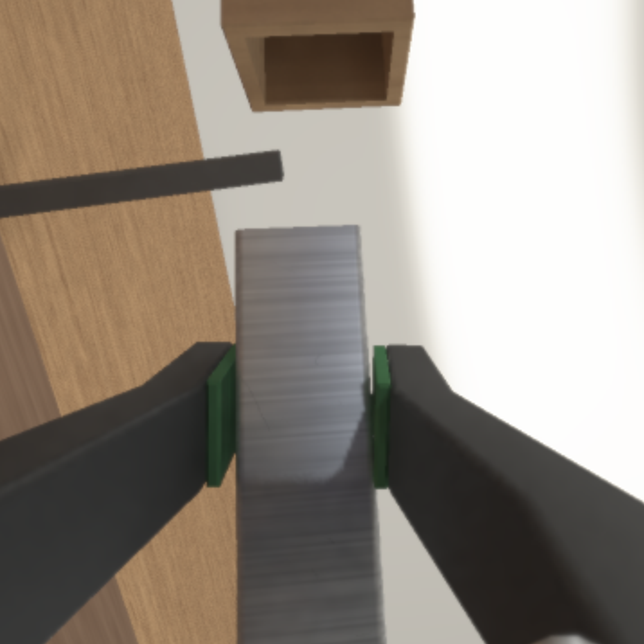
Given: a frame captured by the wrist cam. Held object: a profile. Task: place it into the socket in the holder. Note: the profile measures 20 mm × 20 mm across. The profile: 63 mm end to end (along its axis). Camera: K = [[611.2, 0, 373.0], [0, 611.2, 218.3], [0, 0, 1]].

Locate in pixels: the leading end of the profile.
[299, 242]
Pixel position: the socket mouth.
[323, 72]
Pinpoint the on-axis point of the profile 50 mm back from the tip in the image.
[310, 563]
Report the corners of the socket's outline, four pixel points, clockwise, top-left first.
[244, 37], [394, 31], [386, 100], [265, 105]
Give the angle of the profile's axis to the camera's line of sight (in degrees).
76 deg
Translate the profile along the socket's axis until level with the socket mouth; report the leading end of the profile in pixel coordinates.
[295, 125]
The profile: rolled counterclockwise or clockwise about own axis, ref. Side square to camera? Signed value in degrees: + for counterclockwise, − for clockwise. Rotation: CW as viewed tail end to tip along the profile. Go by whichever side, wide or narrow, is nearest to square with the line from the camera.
0
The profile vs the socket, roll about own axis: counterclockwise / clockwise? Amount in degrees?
clockwise, 4 deg
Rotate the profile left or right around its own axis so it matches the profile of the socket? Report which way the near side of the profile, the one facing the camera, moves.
left
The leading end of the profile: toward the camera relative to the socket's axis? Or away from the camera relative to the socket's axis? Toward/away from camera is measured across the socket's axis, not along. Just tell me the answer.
away
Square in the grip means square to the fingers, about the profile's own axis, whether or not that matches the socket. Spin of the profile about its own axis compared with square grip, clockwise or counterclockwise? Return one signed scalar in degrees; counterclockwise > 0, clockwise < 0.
-4
